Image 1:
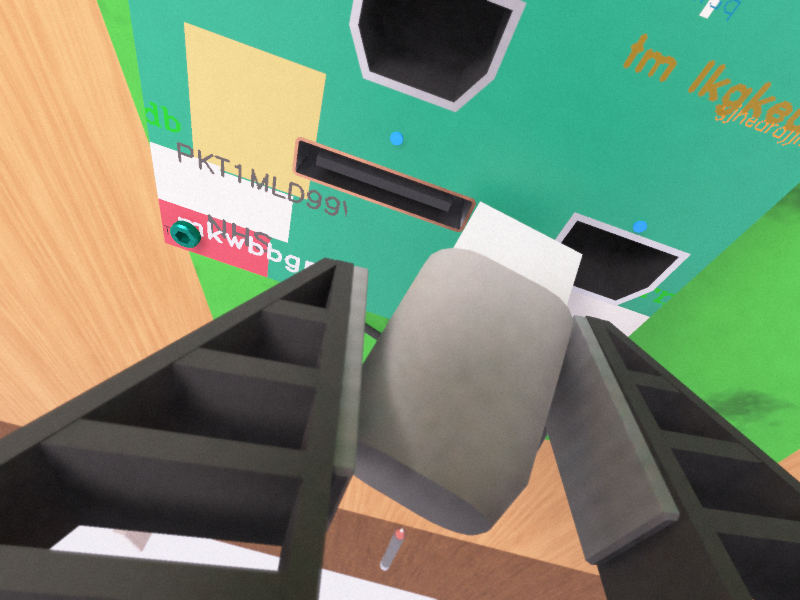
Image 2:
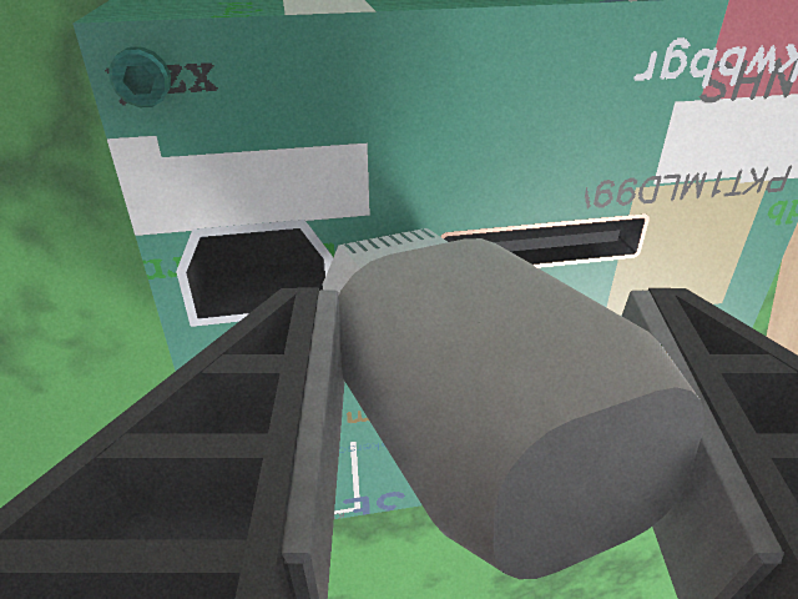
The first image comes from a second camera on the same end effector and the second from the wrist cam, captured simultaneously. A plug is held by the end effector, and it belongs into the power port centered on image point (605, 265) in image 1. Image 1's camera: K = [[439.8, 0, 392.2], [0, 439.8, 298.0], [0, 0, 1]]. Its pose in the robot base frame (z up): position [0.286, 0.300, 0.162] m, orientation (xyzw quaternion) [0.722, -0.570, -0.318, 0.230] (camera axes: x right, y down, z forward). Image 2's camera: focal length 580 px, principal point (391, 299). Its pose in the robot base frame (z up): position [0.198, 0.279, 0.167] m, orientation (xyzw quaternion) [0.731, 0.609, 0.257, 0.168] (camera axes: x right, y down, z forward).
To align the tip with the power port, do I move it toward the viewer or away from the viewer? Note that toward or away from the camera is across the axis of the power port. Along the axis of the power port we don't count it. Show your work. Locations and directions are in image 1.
Image 1: tip at (514, 250), power port at (605, 265)
Image 2: tip at (386, 278), power port at (257, 273)
Let g be the gap along the axis, d the offset away from image 1's camera, and s the offset to the right in image 1
s ≈ -14.3 mm
In image 1 it looks -5.5 mm out along the axis: 0.66 g + 0.75 d + 0.09 s = -5.5
In image 2 it looks -0.1 mm out along the axis: 0.52 g - 0.61 d + 0.59 s = -0.1
Solving: g = 4.6 mm, d = -9.7 mm
Answer: Away
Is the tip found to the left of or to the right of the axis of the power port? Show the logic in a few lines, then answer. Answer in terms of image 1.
Tip at (514, 250), power port at (605, 265)
Gap along the axis ≈ 4.7 mm
Pushed straight in, it lands at (514, 234)
Its miss has a component of 86.8 px to the left
Scale that way ≈ 6.07 px/mm
Offset = 86.8 / 6.07 = 14.3 mm
Answer: Left
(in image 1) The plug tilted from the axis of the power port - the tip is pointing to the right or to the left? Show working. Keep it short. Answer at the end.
Tip at (514, 250)
30 mm back along its center line: (448, 397)
If it were straight, that would be at (512, 404)
The difference has a component of 64.5 px to the left
At about 7.96 px/mm, that's 64.5 / 7.96 = 8.1 mm
Its tail end leans asin(8.1 / 30) = 16° that way, so its tip points to the right
Answer: Right
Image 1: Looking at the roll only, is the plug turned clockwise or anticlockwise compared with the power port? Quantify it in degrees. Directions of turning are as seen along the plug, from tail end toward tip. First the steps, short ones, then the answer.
Across its tip, its midline runs from (467, 226) to (562, 276)
Matched to the power port, that would run from (467, 226) to (562, 276)
So it's rolled about 0°
Answer: 0 deg
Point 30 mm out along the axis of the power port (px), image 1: (636, 413)
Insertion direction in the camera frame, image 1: [0.20, -0.69, 0.69]
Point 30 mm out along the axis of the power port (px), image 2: (252, 436)
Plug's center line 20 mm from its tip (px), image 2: (456, 345)
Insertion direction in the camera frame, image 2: [-0.17, -0.56, 0.81]
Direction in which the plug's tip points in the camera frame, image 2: [-0.38, -0.39, 0.84]
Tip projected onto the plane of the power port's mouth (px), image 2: (380, 260)
